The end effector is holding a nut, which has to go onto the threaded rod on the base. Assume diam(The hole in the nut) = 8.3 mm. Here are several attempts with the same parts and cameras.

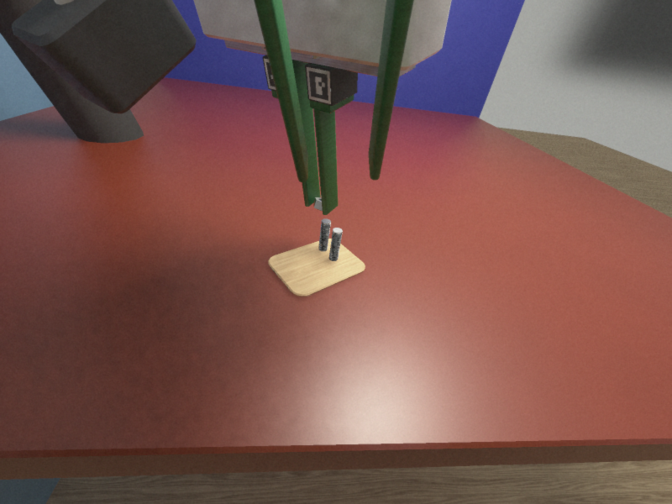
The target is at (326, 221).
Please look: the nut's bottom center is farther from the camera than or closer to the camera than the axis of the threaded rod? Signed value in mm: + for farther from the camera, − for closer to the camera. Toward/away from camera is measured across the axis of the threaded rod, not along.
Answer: 4
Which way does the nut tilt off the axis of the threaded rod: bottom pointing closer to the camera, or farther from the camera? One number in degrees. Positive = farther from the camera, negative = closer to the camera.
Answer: -13
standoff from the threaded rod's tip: 9 mm

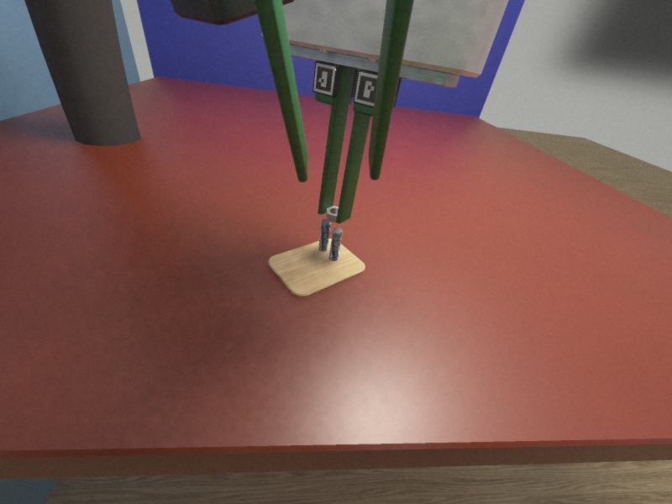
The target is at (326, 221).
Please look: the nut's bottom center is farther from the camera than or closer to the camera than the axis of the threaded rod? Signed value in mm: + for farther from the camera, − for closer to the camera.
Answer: 2
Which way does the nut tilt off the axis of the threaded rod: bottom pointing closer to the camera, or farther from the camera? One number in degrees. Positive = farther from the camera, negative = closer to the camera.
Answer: 6
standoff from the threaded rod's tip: 3 mm

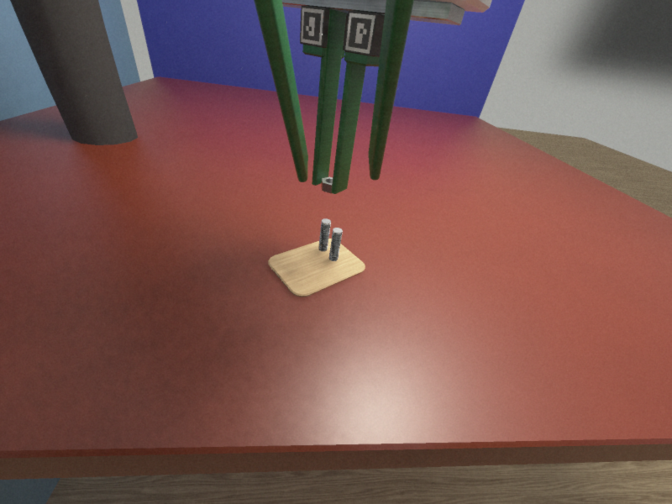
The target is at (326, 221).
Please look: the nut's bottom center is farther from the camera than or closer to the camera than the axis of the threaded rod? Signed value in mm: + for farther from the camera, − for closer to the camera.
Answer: 0
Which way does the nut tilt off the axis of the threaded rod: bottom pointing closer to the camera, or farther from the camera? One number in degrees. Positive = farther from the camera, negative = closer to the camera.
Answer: 0
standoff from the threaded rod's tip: 27 mm

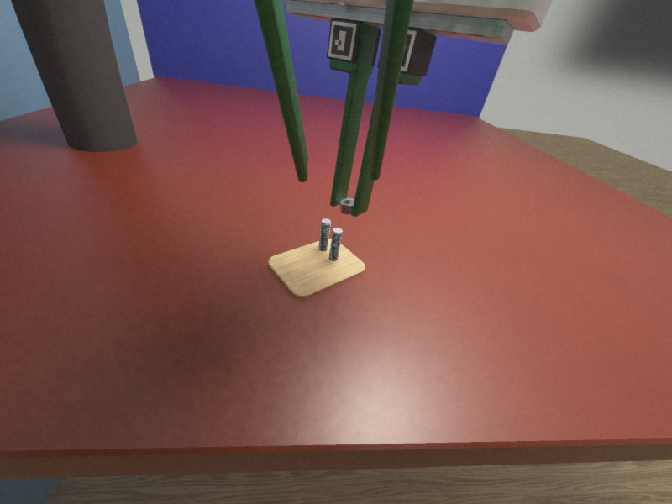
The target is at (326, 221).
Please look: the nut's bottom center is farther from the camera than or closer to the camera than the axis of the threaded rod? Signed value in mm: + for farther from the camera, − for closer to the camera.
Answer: -21
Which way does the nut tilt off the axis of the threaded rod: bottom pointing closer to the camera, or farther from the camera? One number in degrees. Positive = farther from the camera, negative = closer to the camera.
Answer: -5
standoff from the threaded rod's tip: 23 mm

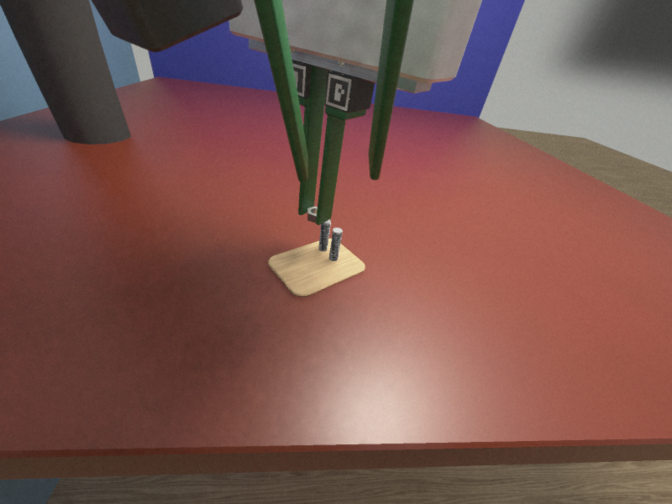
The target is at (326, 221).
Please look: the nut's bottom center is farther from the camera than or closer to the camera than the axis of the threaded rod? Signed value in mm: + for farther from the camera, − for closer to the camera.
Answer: -1
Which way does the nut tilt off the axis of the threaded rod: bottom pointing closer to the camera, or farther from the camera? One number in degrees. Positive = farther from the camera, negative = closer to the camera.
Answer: 2
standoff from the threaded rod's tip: 2 mm

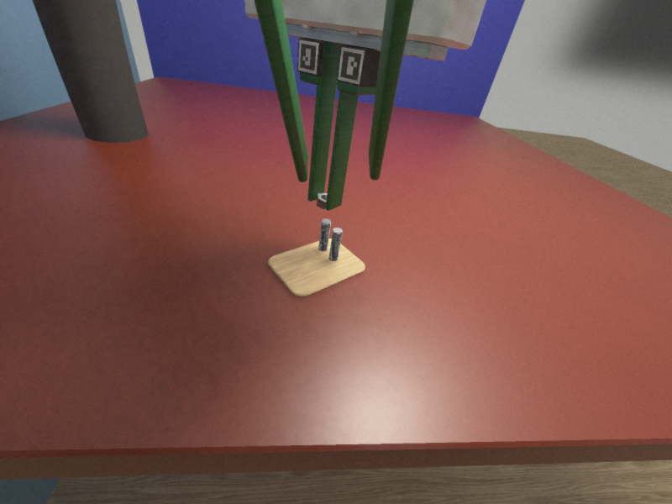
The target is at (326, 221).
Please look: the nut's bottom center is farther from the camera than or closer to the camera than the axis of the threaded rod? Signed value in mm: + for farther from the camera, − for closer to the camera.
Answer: 1
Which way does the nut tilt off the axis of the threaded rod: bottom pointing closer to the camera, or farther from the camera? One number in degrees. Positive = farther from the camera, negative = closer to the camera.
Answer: 2
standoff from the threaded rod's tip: 13 mm
